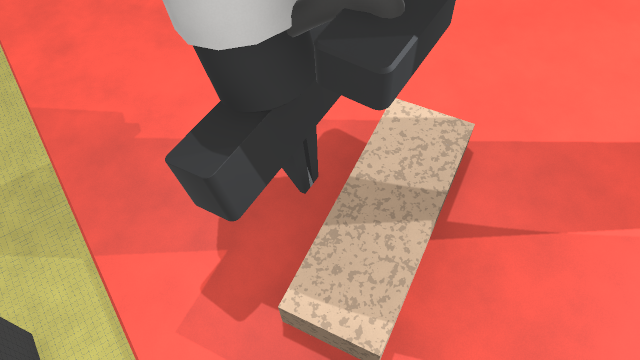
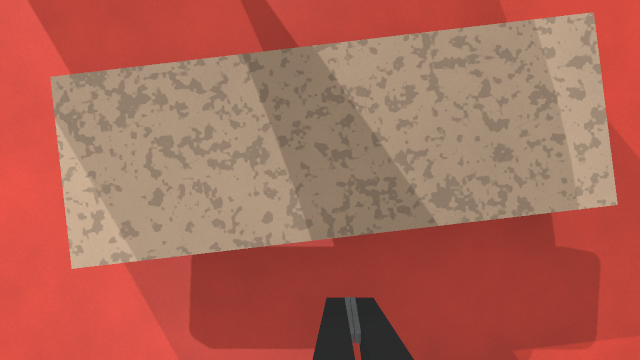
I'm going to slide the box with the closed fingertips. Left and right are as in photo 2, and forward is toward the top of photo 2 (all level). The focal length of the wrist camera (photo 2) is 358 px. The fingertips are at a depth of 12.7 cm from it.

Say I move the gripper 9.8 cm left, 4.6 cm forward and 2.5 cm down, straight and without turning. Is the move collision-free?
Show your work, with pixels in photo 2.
Path of the gripper's tip: [349, 301] to [114, 175]
Height above the table: 1.3 cm to -1.1 cm
After 4.5 cm, a finger hits the box at [221, 241].
Answer: No
